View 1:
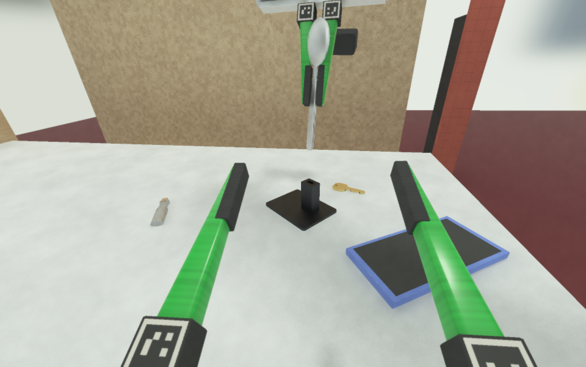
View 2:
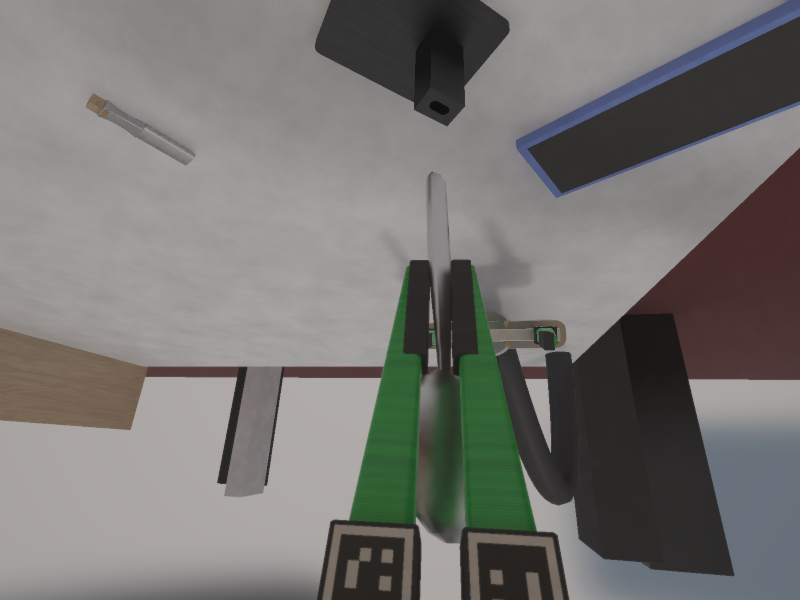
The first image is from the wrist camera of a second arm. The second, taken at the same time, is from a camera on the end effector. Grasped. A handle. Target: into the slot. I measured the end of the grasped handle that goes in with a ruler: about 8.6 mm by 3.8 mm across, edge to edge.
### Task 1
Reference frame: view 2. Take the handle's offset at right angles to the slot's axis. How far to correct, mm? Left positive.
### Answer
-1.5 mm
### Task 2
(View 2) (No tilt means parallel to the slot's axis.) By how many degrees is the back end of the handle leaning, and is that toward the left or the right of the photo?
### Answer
2°, toward the right.
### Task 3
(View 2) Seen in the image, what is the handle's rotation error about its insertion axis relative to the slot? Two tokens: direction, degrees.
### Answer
anticlockwise 6
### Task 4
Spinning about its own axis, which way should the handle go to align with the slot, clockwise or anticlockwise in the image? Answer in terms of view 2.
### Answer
It should go clockwise.
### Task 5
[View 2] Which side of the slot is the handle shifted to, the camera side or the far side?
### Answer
The camera side, 2.1 mm.
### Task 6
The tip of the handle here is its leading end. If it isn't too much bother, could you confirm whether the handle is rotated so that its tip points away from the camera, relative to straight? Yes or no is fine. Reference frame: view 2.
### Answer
Yes
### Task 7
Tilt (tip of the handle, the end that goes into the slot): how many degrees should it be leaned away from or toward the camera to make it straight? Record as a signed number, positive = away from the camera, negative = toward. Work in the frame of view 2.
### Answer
-11°
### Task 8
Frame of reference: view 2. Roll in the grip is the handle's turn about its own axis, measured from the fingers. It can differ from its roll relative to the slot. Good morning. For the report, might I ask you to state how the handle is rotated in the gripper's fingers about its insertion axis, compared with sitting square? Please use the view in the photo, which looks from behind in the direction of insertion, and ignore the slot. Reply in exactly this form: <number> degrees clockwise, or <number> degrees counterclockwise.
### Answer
29 degrees clockwise
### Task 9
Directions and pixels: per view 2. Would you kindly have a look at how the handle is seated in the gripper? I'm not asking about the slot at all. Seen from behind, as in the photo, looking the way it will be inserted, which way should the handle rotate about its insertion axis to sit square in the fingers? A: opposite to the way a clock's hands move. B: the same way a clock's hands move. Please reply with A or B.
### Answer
A
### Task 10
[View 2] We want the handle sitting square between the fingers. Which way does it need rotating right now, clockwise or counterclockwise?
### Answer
It needs rotating counterclockwise, by 29°.
